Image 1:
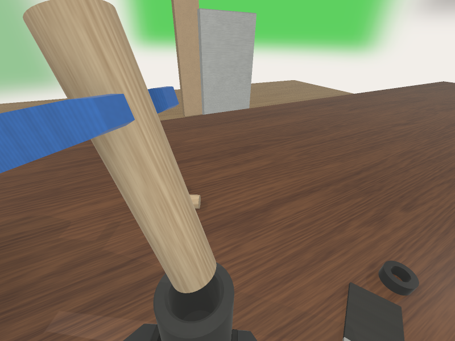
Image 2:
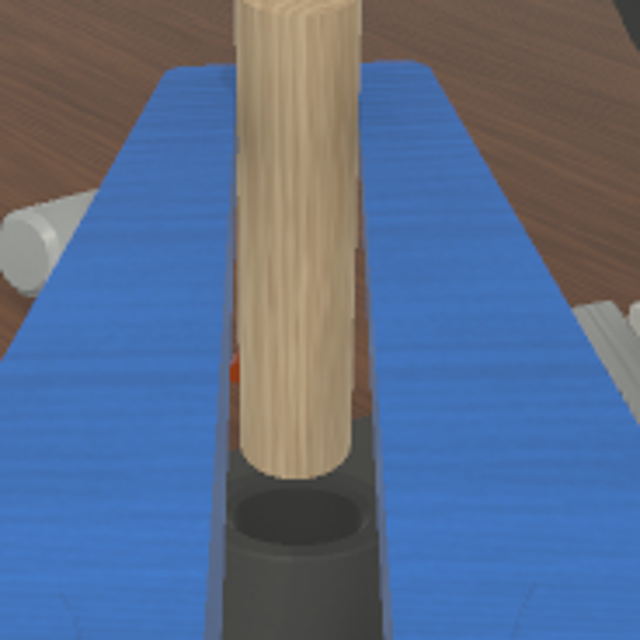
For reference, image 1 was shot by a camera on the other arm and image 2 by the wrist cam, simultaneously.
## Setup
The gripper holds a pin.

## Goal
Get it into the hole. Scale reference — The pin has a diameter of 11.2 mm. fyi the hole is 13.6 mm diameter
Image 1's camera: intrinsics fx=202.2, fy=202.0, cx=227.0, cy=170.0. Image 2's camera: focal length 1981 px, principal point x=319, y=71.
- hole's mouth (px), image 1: x=194, y=290
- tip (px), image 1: x=194, y=270
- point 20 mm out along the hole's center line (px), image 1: x=190, y=232
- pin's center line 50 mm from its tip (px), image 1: x=81, y=31
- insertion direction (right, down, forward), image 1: [-0.02, 0.89, 0.46]
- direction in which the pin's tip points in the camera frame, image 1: [0.25, 0.88, 0.41]
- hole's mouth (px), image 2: x=297, y=510
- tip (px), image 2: x=295, y=441
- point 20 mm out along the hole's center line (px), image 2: x=299, y=325
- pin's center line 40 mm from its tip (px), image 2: x=297, y=101
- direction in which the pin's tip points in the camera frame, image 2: [-0.01, 0.86, 0.50]
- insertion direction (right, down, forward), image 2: [-0.01, 0.97, 0.24]
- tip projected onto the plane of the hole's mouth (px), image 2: x=295, y=509
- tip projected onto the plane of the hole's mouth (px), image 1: x=195, y=289
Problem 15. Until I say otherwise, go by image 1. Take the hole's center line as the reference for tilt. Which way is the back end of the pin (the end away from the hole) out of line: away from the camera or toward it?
Away from the camera
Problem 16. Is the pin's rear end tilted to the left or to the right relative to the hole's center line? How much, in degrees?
left, 15°
